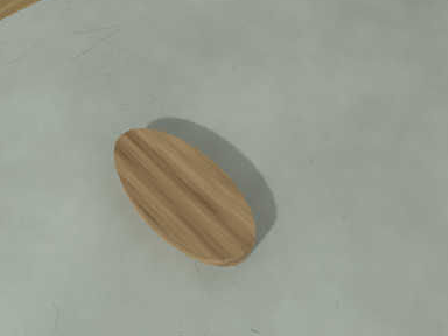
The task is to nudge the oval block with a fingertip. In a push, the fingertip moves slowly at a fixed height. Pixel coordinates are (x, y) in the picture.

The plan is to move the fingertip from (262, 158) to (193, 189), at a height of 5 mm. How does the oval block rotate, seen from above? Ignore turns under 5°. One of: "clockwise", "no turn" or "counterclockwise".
no turn
